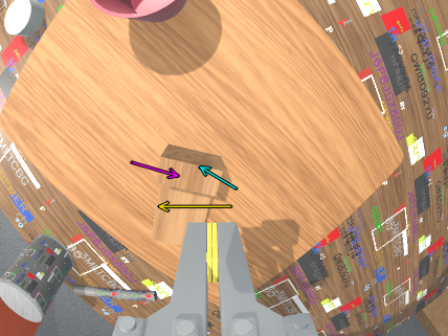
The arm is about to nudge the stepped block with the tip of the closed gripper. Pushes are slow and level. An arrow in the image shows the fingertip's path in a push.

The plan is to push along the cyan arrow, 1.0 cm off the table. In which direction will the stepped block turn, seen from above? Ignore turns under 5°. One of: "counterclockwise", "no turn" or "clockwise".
counterclockwise
